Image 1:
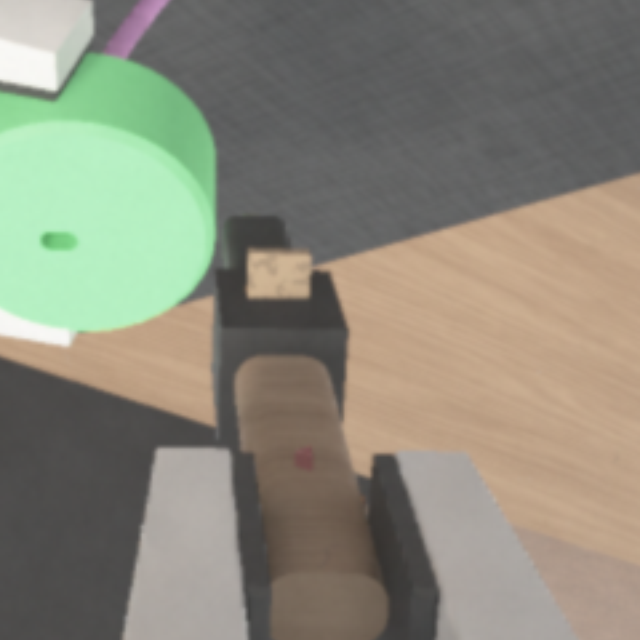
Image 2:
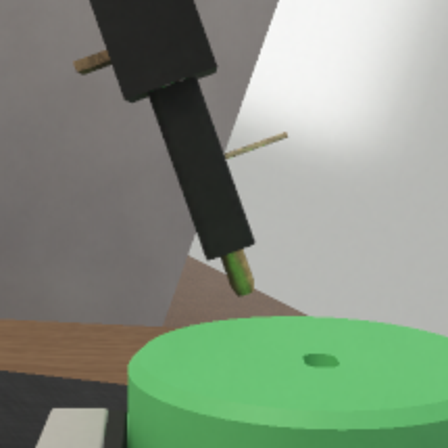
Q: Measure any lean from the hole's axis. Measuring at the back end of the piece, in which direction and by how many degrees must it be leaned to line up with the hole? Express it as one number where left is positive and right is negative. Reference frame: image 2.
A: -20°
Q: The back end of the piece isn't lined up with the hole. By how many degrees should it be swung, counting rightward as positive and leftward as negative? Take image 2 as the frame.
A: +20°
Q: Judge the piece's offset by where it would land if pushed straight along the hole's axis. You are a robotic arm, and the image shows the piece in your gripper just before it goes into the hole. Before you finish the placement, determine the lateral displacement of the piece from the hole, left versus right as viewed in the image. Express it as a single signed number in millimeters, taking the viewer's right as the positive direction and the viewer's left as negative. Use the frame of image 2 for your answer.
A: -8 mm
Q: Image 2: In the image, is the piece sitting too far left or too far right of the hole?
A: Left
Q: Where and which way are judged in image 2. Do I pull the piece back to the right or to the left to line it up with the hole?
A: right
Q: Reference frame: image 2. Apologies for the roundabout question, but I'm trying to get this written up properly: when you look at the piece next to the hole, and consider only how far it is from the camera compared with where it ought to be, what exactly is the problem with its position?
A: It's too far from the camera
